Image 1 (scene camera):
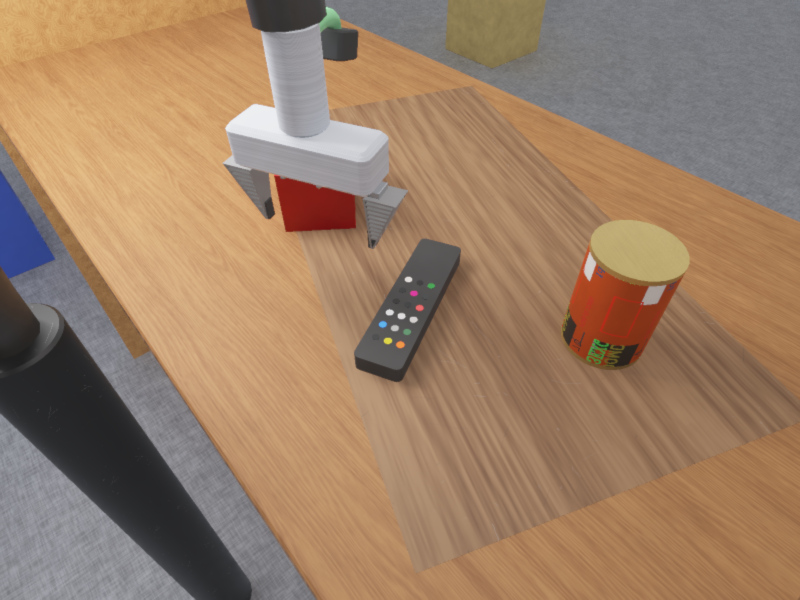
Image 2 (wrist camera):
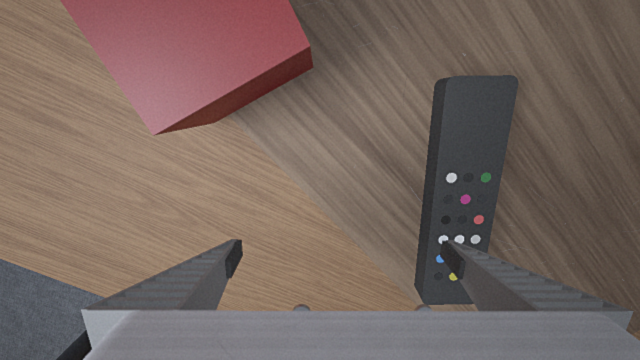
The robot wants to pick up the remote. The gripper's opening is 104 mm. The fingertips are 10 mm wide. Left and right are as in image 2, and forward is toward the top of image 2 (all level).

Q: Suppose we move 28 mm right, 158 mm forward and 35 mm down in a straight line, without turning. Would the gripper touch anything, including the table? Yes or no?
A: Yes
